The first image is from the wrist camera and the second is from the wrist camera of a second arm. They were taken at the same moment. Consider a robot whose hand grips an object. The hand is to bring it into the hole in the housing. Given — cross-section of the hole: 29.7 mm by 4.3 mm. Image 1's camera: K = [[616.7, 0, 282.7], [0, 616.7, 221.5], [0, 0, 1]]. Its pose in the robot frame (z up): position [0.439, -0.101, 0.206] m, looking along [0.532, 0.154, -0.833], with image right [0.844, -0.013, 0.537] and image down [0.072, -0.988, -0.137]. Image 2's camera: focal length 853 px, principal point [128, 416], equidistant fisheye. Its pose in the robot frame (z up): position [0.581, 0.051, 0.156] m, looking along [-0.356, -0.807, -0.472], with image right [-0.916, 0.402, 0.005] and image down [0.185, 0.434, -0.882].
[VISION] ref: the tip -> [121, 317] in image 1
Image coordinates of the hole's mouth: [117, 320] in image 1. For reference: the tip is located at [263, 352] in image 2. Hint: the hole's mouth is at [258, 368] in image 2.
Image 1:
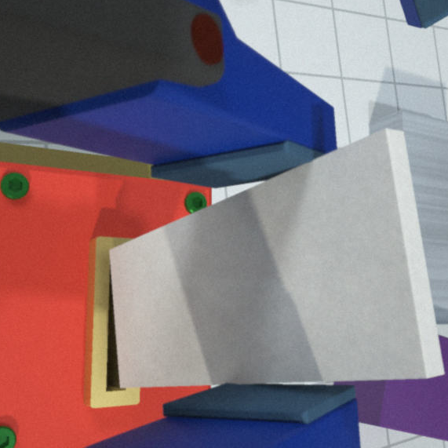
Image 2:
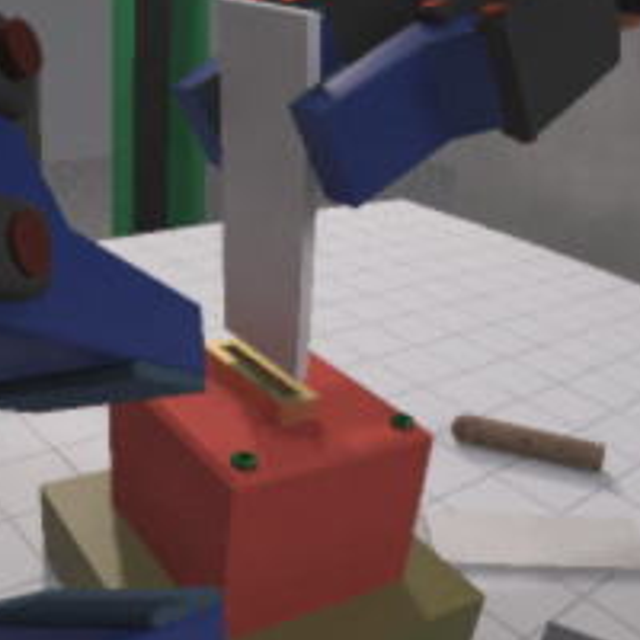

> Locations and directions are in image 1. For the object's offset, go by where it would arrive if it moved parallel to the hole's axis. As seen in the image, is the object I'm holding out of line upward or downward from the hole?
upward
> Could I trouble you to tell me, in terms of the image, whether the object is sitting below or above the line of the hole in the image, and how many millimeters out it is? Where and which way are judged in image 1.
Above, 0.7 mm
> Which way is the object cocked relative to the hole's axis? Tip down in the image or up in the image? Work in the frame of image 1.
Down
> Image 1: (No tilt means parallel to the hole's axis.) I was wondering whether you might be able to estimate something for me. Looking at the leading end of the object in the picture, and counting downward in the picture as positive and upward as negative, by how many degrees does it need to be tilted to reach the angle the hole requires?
-5.1°
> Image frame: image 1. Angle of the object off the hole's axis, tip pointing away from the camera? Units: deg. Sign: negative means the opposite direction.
-6.4
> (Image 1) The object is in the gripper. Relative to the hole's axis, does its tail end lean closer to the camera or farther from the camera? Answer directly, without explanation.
Farther
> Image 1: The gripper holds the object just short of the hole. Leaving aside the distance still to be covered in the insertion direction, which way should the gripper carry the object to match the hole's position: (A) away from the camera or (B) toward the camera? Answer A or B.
A
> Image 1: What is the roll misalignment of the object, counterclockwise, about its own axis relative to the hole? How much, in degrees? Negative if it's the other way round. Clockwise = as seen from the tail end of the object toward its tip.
4.5
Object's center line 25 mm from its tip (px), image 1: [180, 303]
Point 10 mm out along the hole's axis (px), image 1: [133, 320]
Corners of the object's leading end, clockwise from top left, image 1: [108, 250], [122, 249], [133, 385], [119, 387]
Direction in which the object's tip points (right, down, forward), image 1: [-0.62, 0.22, 0.75]
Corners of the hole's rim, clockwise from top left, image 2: [219, 346], [234, 343], [301, 393], [285, 396]
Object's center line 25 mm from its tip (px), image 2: [265, 253]
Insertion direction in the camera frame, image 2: [-0.01, 0.88, 0.47]
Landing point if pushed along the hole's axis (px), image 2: [262, 369]
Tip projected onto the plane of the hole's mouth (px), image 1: [114, 317]
